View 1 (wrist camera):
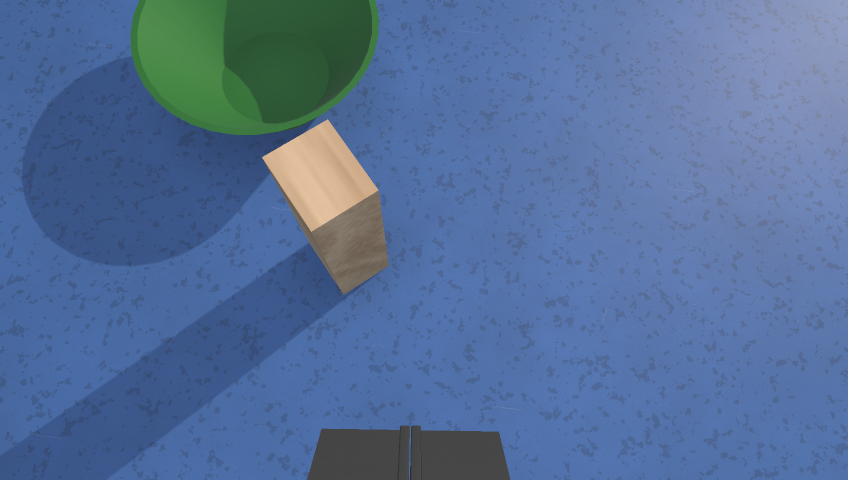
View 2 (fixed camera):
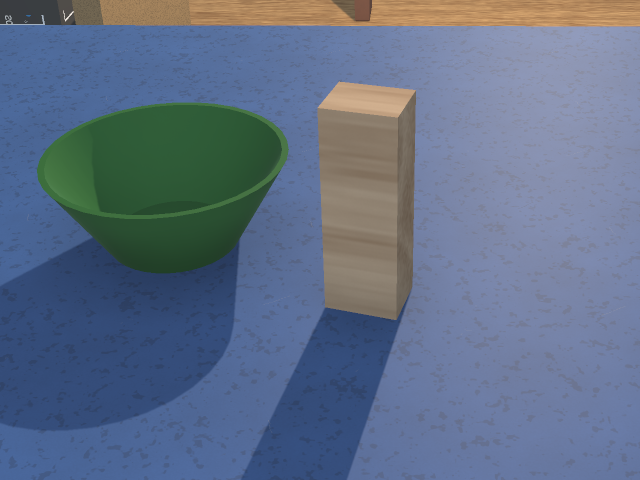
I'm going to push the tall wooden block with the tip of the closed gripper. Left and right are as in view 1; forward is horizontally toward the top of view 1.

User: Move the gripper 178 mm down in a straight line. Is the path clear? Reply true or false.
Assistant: true
